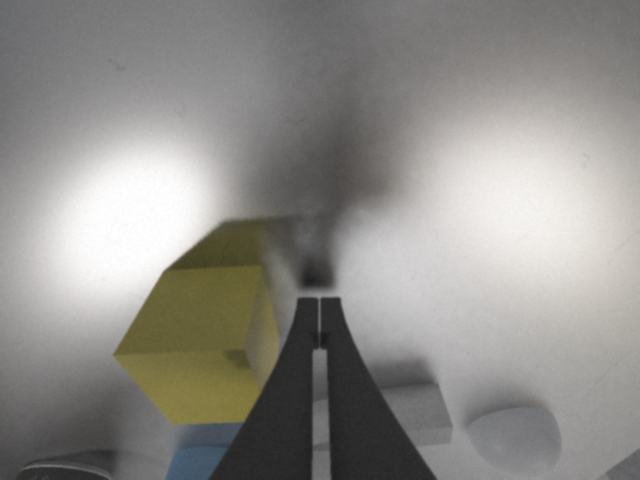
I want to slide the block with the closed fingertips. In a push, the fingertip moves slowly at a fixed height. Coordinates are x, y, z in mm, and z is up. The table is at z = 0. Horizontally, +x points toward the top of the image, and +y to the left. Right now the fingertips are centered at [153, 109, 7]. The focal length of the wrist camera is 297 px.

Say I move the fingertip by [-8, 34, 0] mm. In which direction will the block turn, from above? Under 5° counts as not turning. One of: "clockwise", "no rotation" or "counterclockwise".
no rotation
